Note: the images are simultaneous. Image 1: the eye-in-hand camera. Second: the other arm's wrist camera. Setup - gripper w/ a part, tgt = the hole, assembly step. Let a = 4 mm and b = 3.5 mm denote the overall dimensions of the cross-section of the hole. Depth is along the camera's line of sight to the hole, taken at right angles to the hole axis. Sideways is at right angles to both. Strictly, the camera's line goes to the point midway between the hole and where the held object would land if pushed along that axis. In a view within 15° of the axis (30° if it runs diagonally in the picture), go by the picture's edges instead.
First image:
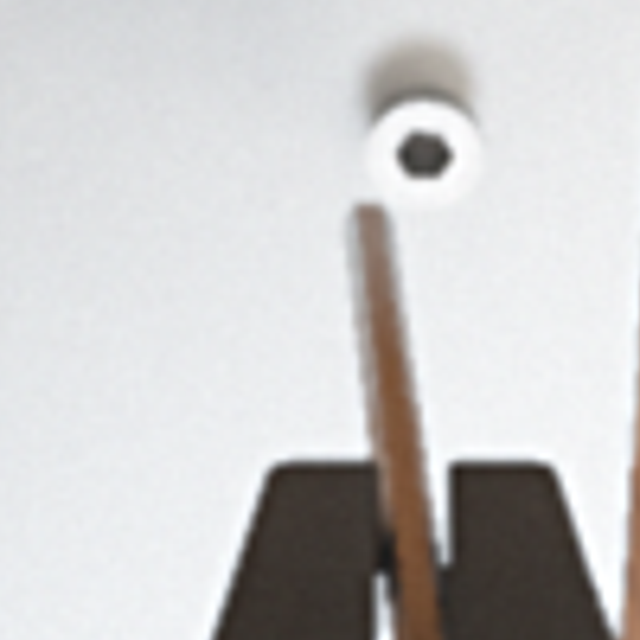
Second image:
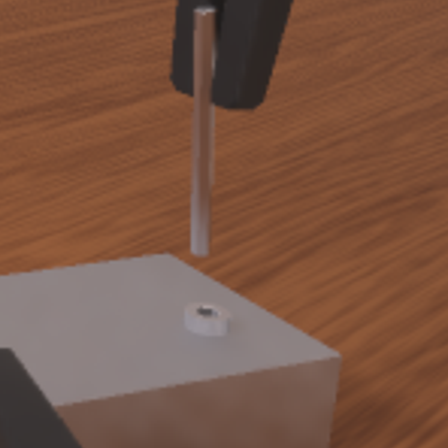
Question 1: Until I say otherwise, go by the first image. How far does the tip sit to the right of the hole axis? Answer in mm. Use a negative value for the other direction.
-3.5

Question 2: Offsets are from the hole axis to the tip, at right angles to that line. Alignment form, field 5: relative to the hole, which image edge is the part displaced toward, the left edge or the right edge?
Left edge

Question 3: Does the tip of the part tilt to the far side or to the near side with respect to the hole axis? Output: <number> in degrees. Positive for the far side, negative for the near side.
-10

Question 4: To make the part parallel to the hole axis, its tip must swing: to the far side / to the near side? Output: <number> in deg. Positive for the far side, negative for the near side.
10

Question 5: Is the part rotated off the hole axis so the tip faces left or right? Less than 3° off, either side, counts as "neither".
Left

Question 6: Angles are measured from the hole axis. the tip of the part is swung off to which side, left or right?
left

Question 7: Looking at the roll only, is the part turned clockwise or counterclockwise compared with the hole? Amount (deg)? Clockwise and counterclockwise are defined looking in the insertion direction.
Unclear from this view: probably between 13° clockwise and 19° counterclockwise. I'd look again from closer, or from another side.

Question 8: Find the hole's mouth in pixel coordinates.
(424, 156)

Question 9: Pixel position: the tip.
(367, 217)

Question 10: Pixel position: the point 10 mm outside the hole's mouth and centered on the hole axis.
(424, 224)

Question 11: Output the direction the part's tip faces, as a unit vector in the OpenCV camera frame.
[-0.09, -0.49, 0.87]

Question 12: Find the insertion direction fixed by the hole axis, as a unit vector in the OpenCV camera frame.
[0.00, -0.32, 0.95]

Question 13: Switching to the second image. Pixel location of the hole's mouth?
(208, 311)

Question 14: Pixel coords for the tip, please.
(200, 252)

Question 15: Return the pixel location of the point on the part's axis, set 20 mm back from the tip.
(202, 146)

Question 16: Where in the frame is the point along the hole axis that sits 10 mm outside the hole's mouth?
(214, 256)

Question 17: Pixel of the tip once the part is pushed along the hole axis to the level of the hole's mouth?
(194, 303)

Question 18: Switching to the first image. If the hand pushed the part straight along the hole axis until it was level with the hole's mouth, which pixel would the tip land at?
(370, 153)
